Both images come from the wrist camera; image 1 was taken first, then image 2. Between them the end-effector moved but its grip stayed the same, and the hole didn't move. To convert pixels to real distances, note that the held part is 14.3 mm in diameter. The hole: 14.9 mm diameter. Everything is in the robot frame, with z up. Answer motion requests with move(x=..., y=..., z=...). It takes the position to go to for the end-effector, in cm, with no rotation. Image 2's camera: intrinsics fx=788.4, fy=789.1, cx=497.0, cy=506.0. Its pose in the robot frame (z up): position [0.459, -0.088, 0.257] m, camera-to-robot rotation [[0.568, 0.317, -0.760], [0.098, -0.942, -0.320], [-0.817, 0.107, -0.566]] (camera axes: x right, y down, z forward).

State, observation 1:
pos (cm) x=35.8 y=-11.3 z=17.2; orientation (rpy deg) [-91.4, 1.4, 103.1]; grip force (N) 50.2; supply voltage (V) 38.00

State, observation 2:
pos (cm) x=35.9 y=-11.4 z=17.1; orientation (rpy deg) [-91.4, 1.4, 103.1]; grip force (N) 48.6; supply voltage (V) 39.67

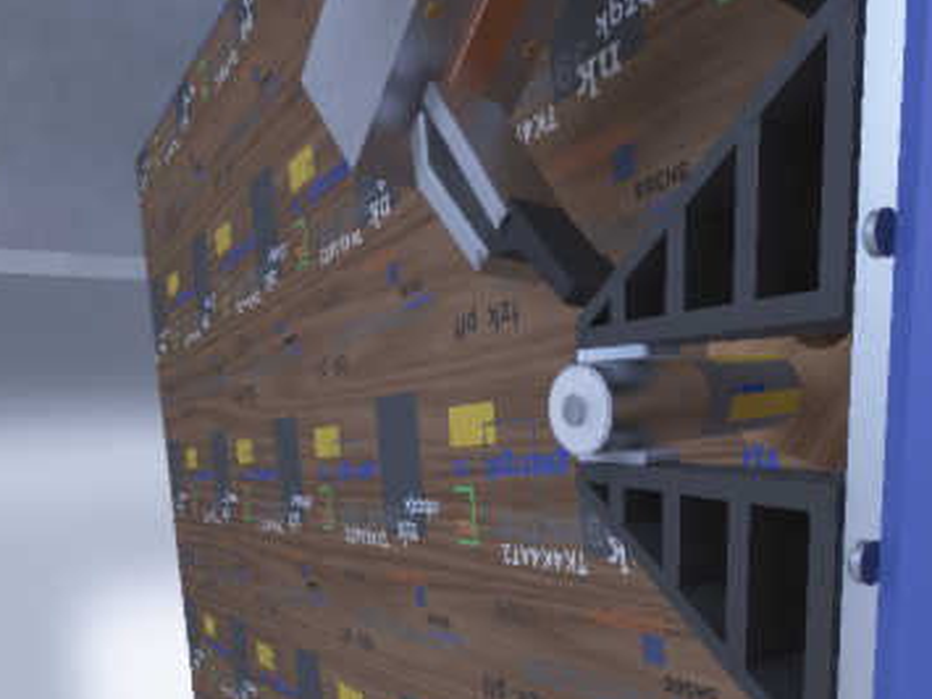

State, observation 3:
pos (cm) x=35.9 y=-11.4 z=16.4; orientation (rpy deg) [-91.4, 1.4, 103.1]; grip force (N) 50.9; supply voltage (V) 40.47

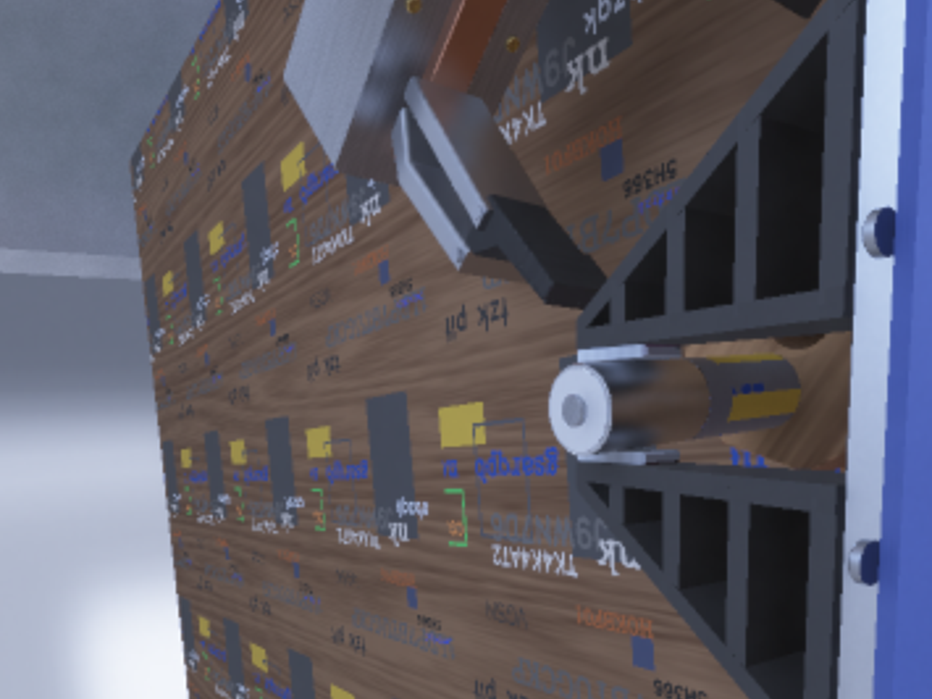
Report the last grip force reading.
50.9 N

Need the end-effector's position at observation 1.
x=35.8 y=-11.3 z=17.2
